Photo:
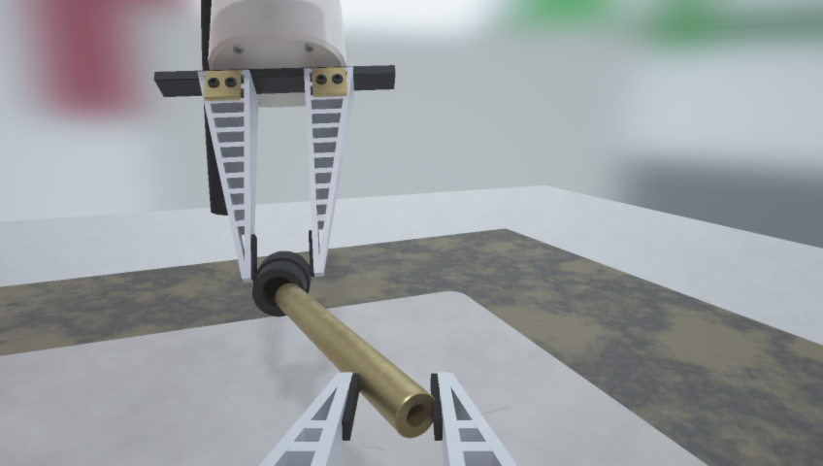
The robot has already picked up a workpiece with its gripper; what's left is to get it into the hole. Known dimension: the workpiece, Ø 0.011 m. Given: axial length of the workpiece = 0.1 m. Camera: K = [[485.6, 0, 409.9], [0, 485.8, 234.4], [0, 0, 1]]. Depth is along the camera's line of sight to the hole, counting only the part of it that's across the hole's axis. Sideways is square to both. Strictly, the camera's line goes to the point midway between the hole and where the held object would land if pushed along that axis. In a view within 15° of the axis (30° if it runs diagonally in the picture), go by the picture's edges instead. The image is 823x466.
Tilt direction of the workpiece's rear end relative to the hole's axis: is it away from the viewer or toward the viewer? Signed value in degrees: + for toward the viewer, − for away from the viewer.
9

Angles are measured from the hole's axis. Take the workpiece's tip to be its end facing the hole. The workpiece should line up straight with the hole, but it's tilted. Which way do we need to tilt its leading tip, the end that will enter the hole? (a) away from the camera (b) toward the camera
b

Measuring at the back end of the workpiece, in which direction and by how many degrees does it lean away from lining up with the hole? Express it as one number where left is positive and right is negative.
-20°

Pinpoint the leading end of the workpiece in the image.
(288, 296)

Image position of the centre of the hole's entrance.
(278, 293)

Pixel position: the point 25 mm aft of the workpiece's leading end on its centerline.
(308, 315)

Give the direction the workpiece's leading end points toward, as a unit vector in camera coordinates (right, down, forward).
[-0.50, -0.16, 0.85]

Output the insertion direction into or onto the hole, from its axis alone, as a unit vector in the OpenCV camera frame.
[-0.14, -0.20, 0.97]

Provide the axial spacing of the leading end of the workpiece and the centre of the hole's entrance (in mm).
3

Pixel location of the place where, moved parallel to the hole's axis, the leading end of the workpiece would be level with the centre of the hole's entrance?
(289, 294)
